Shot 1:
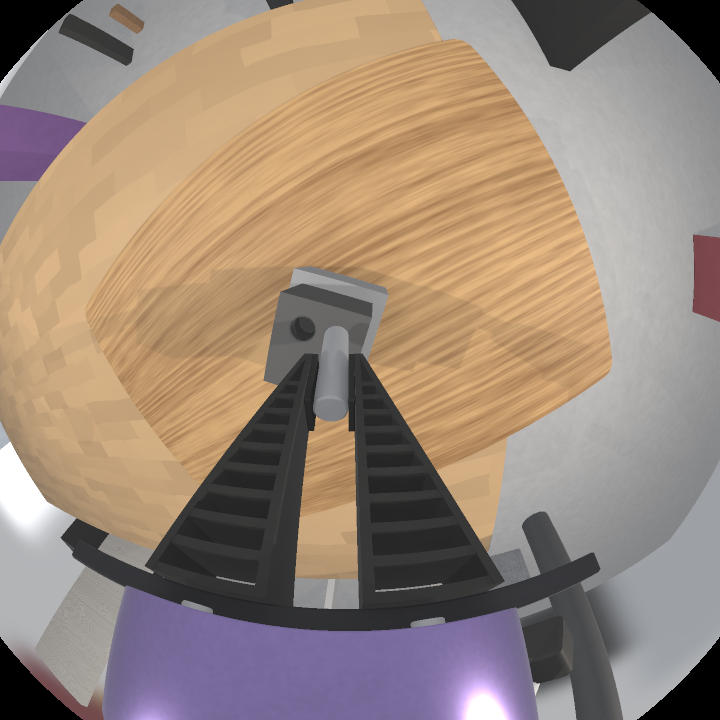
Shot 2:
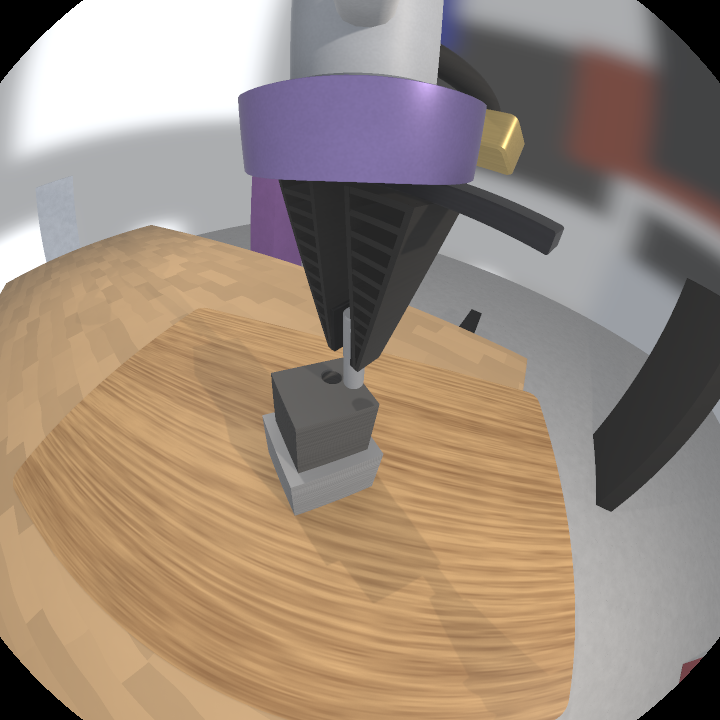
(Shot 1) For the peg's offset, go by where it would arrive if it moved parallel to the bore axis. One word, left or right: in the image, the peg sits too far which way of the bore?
right
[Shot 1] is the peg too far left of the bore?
no
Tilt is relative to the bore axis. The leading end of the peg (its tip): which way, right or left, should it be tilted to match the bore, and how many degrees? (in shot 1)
Right, 5°
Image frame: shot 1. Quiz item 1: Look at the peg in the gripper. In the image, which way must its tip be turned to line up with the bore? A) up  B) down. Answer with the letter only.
B
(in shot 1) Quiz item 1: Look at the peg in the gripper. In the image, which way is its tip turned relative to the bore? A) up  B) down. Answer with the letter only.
A
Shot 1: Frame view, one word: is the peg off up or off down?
down
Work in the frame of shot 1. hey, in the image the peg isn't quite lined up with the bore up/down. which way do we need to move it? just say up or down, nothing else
up
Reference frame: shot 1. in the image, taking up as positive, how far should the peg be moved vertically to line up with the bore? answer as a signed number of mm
+1 mm
